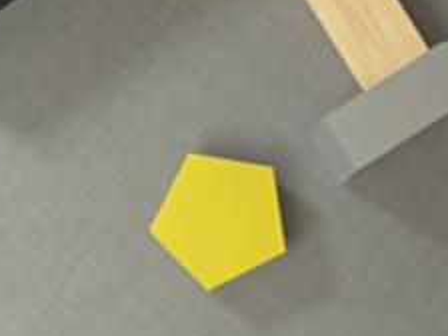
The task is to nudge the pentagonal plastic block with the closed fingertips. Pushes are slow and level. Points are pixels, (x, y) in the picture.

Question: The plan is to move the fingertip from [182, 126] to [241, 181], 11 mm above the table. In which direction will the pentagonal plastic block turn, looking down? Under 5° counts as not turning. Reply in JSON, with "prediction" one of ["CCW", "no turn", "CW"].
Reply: {"prediction": "CW"}
